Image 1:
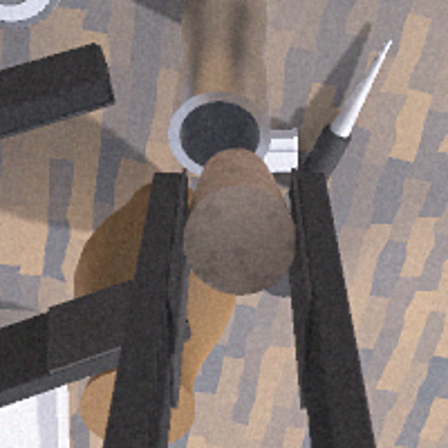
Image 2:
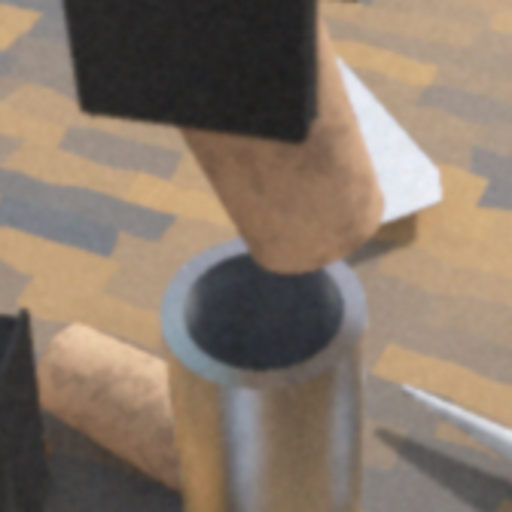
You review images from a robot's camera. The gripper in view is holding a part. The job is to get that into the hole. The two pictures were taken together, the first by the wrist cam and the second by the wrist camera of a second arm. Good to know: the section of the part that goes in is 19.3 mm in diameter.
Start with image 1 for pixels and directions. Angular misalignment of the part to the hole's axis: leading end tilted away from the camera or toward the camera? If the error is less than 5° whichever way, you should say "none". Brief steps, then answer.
If it were straight, the part would be seen about 35° from end-on
It's seen about 15° from end-on
Its rear end leans 35 - 15 = 20° toward the camera, so its leading end points away from the camera
So: away
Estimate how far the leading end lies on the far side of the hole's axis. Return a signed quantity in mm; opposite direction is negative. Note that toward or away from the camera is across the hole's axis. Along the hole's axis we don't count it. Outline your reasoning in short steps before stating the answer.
Image 1: leading end at (236, 184), hole at (219, 136)
Image 2: leading end at (316, 222), hole at (263, 308)
Let g be the gap along the axis, d the offset away from image 1's camera, and s the offset to the right in image 1
s ≈ 4.2 mm
In image 1 it looks 11.1 mm out along the axis: 0.52 g + 0.86 d - 0.02 s = 11.1
In image 2 it looks 9.8 mm out along the axis: 0.67 g - 0.23 d + 0.71 s = 9.8
Solving: g = 12.1 mm, d = 5.7 mm
So: 5.7
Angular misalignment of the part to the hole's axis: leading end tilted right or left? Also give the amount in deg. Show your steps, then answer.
Leading end at (236, 184)
30 mm back along its center line: (238, 223)
If it were straight, that would be at (235, 271)
The difference has a component of 1.8 px right
At about 5.08 px/mm, that's 1.8 / 5.08 = 0.4 mm
Its rear end leans asin(0.4 / 30) = 1° that way, so its leading end points left
So: left, 1°
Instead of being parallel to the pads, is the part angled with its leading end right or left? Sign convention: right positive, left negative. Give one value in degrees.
-1
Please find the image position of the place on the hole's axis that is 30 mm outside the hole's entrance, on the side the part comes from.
(216, 210)
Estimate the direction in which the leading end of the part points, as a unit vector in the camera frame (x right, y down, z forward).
[-0.02, -0.11, 0.99]
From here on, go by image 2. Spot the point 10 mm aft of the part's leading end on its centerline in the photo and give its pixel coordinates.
(287, 157)
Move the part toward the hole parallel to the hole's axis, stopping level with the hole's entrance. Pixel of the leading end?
(316, 291)
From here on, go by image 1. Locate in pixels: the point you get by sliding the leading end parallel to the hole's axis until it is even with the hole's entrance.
(236, 156)
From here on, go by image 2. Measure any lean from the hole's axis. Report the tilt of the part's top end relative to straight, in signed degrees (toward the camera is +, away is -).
-7°
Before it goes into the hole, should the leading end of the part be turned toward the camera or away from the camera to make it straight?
away
